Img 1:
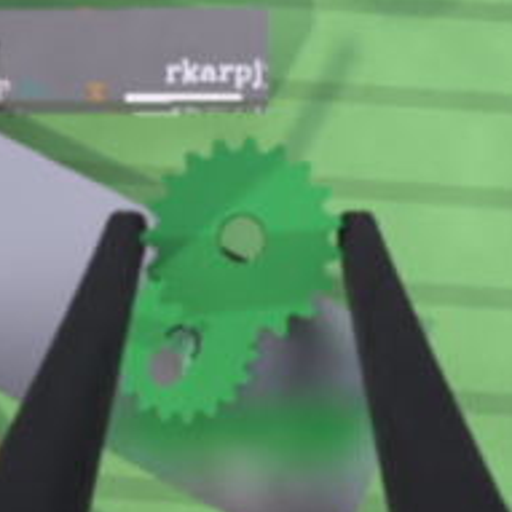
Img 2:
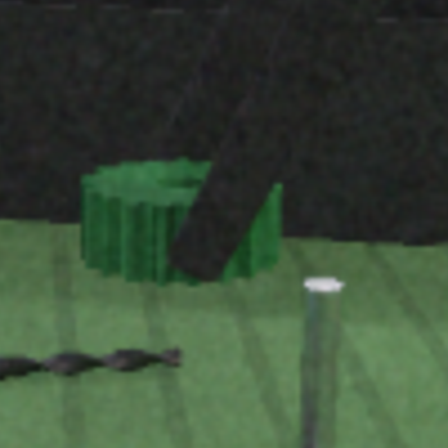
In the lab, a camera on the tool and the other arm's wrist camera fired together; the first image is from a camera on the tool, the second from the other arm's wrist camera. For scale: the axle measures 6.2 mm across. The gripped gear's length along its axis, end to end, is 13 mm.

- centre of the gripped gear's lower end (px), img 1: [242, 239]
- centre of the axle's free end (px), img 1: [164, 367]
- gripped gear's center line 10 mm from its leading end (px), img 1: [241, 238]
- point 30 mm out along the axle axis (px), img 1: [147, 391]
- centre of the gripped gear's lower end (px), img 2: [179, 258]
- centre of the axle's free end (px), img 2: [322, 284]
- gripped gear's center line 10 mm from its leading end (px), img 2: [180, 199]
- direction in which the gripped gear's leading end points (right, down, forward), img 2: [-0.01, 0.94, 0.35]
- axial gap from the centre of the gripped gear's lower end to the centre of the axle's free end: 1.3 mm
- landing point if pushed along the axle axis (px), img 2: [179, 265]
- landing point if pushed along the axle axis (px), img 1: [242, 239]

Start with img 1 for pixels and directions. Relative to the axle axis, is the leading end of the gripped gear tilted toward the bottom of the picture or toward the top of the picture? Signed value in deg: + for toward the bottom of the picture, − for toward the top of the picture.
0

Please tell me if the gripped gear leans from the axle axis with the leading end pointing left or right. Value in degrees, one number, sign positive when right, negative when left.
0

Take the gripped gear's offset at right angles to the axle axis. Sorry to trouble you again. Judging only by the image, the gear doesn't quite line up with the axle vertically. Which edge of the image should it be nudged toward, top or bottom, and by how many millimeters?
Bottom, 21.5 mm
